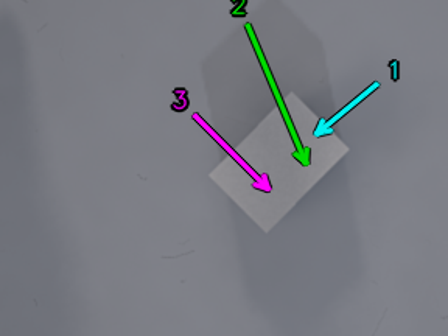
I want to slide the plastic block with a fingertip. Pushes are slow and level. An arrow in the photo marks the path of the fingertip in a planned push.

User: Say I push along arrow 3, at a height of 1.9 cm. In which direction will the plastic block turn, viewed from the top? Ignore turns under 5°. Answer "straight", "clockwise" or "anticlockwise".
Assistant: anticlockwise
